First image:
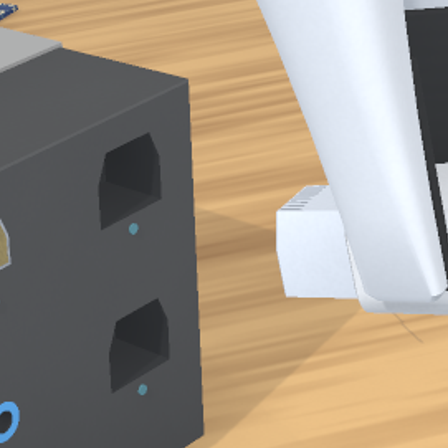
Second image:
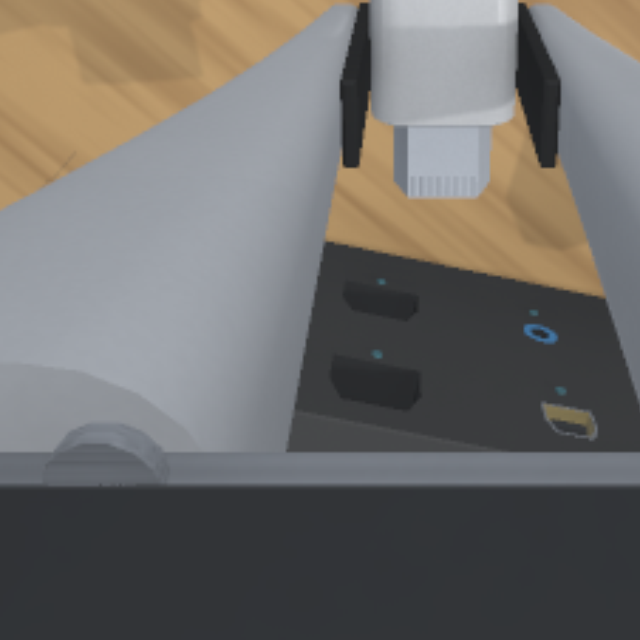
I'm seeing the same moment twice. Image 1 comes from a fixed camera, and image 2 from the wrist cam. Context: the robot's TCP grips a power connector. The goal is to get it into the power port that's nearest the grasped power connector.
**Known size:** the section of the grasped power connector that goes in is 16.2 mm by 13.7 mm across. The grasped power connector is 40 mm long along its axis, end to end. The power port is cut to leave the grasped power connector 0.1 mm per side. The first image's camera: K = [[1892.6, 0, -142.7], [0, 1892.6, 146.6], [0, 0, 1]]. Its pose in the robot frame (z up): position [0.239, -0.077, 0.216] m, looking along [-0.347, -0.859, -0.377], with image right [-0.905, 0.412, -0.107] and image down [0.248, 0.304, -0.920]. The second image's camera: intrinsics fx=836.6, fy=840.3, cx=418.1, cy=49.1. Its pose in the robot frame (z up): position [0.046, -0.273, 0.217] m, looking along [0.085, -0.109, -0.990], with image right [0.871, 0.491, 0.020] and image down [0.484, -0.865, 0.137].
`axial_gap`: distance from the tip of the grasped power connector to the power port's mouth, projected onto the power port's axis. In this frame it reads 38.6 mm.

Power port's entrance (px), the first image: (129, 178)
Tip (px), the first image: (298, 237)
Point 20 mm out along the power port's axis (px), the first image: (219, 205)
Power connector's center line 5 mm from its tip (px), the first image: (326, 237)
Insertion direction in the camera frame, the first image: [-0.66, -0.22, 0.72]
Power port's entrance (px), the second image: (375, 382)
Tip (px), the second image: (441, 179)
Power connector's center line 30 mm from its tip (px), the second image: (443, 8)
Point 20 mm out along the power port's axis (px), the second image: (399, 276)
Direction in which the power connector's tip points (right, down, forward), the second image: [0.00, 0.95, 0.32]
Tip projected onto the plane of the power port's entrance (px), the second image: (393, 387)
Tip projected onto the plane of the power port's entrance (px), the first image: (117, 182)

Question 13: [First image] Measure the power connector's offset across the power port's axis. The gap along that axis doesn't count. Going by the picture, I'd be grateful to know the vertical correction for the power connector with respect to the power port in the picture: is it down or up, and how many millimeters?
Up, 1.2 mm

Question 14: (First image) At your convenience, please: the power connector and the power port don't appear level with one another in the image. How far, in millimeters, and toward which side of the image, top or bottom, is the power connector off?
Toward the bottom, 1.2 mm

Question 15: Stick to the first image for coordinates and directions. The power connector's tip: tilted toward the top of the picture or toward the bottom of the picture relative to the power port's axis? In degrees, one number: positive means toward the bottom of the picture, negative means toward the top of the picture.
16

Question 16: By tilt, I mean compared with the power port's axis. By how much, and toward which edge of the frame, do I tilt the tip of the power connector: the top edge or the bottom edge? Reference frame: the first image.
16° toward the top edge

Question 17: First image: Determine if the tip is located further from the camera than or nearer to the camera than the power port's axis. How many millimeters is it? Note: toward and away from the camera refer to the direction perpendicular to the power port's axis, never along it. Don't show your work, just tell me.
Nearer, 3.0 mm

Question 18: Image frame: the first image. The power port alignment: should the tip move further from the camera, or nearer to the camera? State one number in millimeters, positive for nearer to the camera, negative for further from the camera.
-3.0

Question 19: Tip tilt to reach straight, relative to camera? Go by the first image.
5° away from the camera.

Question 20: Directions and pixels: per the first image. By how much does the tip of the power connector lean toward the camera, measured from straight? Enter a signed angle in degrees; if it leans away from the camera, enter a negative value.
5°
